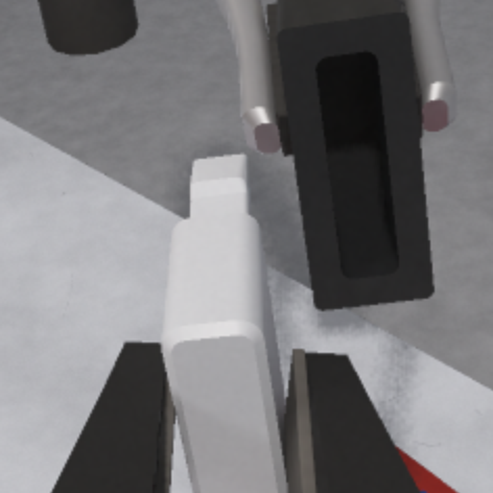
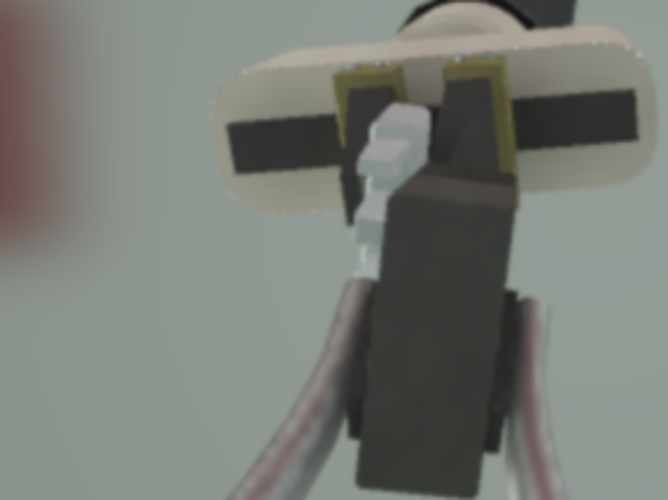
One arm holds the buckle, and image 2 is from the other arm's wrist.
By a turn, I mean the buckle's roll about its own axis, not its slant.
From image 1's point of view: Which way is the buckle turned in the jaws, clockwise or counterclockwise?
counterclockwise

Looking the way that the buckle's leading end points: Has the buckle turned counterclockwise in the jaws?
yes

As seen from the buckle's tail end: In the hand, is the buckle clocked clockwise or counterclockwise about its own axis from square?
counterclockwise
